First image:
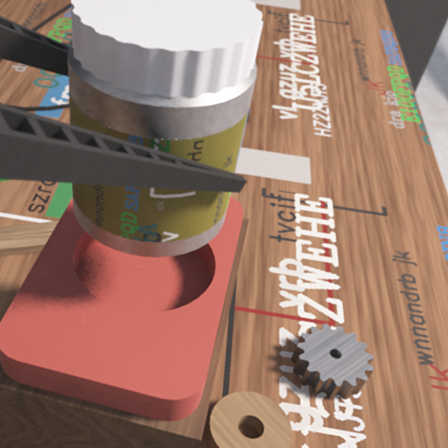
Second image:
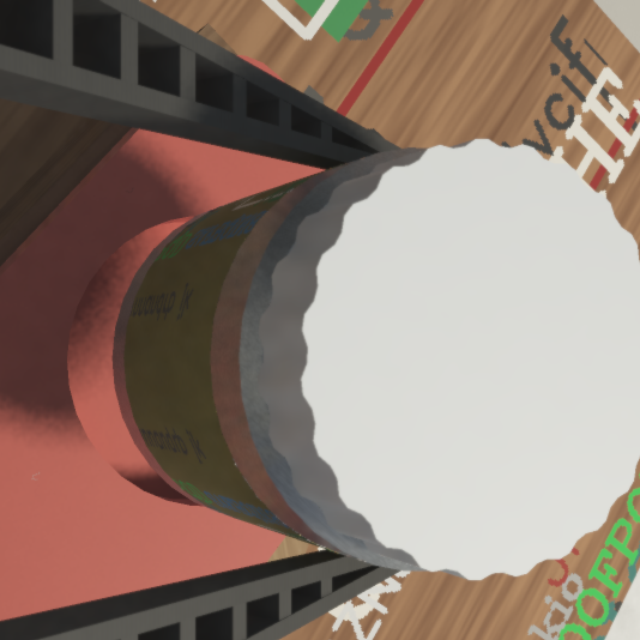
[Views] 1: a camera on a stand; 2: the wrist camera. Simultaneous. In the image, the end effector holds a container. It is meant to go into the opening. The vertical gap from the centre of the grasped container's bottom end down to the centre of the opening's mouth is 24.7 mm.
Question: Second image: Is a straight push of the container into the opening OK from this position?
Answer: Yes. It's lined up and straight, so push it straight in.
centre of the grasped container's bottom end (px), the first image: (149, 208)
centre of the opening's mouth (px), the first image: (145, 258)
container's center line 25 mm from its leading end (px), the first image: (154, 148)
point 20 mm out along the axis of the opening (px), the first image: (148, 218)
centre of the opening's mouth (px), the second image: (217, 360)
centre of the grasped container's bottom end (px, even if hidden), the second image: (267, 359)
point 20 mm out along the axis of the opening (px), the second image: (257, 361)
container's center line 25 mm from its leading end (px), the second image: (332, 359)
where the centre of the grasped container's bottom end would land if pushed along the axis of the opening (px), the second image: (216, 359)
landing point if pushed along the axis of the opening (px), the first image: (144, 257)
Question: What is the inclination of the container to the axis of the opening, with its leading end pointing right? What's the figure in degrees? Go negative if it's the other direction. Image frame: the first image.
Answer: 0
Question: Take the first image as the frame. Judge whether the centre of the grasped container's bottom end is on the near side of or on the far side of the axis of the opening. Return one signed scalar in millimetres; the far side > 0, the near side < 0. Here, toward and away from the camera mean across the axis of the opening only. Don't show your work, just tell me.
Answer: 0
